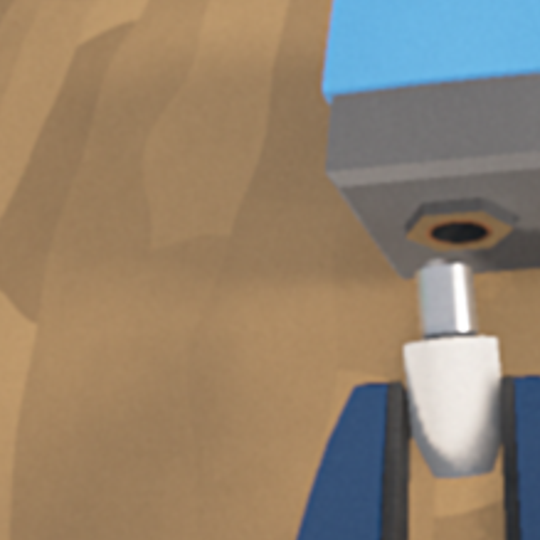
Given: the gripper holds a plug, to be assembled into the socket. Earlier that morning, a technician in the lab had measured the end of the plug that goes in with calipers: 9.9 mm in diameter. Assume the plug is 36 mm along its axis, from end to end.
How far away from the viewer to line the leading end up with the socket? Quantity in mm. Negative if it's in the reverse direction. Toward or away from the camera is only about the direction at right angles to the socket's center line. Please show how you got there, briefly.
Leading end at (443, 263), socket at (458, 232)
Gap along the axis ≈ 6.2 mm
Pushed straight in, it lands at (442, 230)
Its miss has a component of 3.4 px toward the viewer
Scale that way ≈ 2.13 px/mm
Offset = 3.4 / 2.13 = 1.6 mm
Answer: 1.6

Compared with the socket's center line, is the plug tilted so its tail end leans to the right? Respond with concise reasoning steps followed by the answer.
Leading end at (443, 263)
30 mm back along its center line: (459, 436)
If it were straight, that would be at (451, 437)
The difference has a component of 8.0 px to the right
At about 6.09 px/mm, that's 8.0 / 6.09 = 1.3 mm
Its tail end leans asin(1.3 / 30) = 2° that way, so its leading end points to the left
Answer: yes

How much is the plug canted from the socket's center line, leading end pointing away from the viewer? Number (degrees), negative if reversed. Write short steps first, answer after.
If it were straight, the plug would be seen about 70° from end-on
It's seen about 77° from end-on
Its tail end leans 77 - 70 = 7° away from the viewer, so its leading end points toward the viewer
Answer: -7
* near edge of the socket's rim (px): (458, 221)
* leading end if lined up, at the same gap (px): (460, 265)
